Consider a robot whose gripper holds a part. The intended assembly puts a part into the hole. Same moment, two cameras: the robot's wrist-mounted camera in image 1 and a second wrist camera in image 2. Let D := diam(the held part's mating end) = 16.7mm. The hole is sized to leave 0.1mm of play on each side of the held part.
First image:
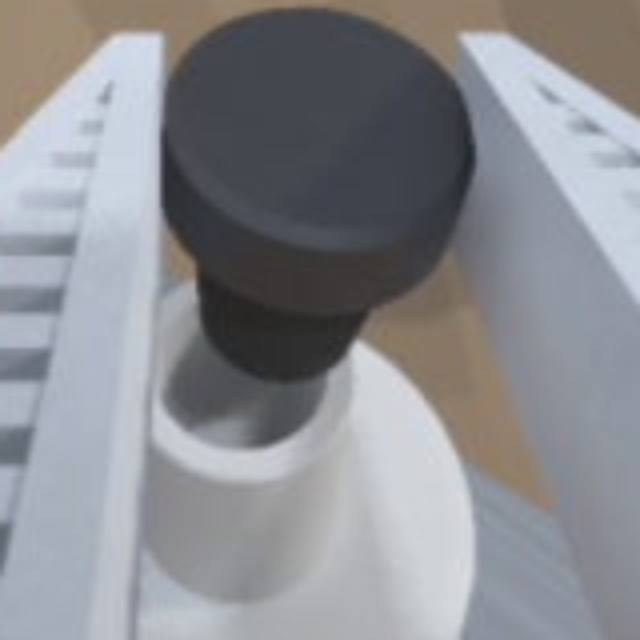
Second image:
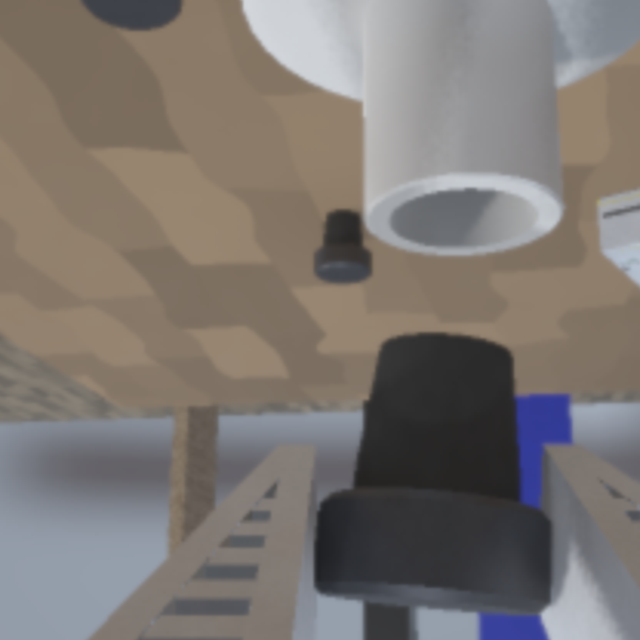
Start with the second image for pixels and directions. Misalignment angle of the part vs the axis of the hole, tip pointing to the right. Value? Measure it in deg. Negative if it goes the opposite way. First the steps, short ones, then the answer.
Tip at (445, 352)
20 mm back along its center line: (432, 546)
If it were straight, that would be at (451, 547)
The difference has a component of 18.9 px to the left
At about 10.16 px/mm, that's 18.9 / 10.16 = 1.9 mm
Its tail end leans asin(1.9 / 20) = 5° that way, so its tip points to the right
Final answer: 5
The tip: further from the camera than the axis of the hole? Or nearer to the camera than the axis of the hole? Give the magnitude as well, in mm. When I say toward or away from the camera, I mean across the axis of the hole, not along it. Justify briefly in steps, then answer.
The second image: tip at (445, 352), hole at (463, 220)
The first image: tip at (278, 308), hole at (240, 367)
Let g be the gap along the axis, d the offset away from the second image's camera, and s the offset to the right in the second image
s ≈ -2.3 mm
In the second image it looks 13.6 mm out along the axis: 0.92 g + 0.39 d = 13.6
In the first image it looks 4.8 mm out along the axis: 0.52 g + 0.85 d - 0.13 s = 4.8
Solving: g = 16.9 mm, d = -5.1 mm
Final answer: Nearer, 5.1 mm
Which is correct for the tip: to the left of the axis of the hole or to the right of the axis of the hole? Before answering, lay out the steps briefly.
Tip at (445, 352), hole at (463, 220)
Gap along the axis ≈ 17.0 mm
Pushed straight in, it lands at (441, 202)
Its miss has a component of 20.9 px to the left
Scale that way ≈ 9.03 px/mm
Offset = 20.9 / 9.03 = 2.3 mm
Final answer: Left
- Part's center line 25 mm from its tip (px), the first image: (321, 113)
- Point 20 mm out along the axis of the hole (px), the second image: (469, 391)
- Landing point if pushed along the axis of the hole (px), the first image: (272, 413)
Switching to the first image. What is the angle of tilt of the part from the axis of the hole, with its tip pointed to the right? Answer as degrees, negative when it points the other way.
-5
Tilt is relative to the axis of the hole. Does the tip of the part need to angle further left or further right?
Further right
